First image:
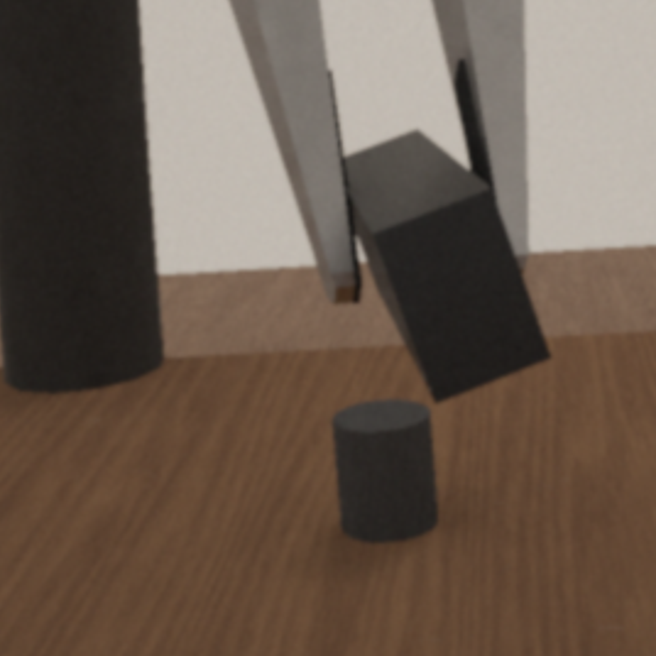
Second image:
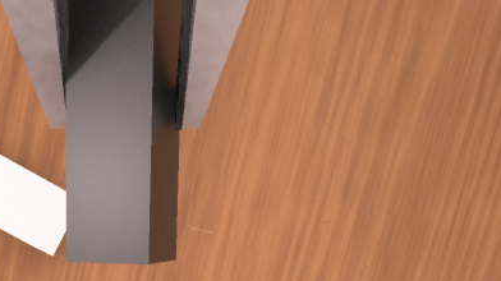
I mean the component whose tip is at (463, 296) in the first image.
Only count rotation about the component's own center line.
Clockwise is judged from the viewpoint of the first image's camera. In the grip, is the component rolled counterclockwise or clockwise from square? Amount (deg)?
16.1° counterclockwise
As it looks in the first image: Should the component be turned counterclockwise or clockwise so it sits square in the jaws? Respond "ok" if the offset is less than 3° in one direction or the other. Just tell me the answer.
Clockwise
